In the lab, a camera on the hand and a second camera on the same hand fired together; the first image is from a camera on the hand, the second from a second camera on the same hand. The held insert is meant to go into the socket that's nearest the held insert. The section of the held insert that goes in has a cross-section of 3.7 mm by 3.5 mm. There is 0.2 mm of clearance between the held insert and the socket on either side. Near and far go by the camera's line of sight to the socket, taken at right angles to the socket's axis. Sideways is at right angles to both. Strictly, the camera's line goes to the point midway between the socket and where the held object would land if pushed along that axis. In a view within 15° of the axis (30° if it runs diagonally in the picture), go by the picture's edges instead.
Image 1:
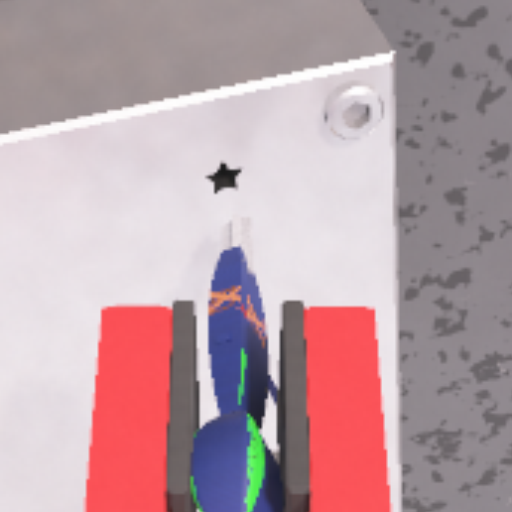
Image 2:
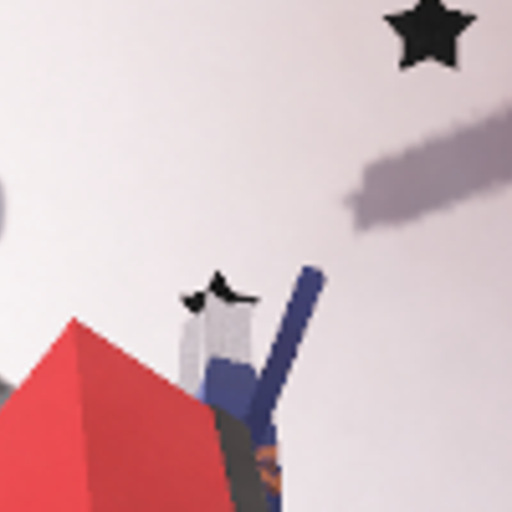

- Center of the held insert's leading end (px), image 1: [239, 224]
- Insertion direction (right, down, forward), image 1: [-0.24, -0.65, 0.72]
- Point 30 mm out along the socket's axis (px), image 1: [289, 346]
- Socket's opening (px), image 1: [224, 178]
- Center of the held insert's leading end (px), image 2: [220, 321]
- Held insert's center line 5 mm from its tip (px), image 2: [218, 376]
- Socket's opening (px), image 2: [219, 310]
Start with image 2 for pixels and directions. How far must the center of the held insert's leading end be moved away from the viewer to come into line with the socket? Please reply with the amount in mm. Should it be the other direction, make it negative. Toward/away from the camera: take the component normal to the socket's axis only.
3
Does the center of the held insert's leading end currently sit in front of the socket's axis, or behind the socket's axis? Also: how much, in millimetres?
In front, 3 mm
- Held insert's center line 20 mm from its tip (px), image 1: [238, 344]
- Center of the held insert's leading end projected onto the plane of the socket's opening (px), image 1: [227, 195]
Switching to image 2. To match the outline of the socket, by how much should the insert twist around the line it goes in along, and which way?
Clockwise, 16°.
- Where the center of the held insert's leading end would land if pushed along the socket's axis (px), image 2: [244, 274]
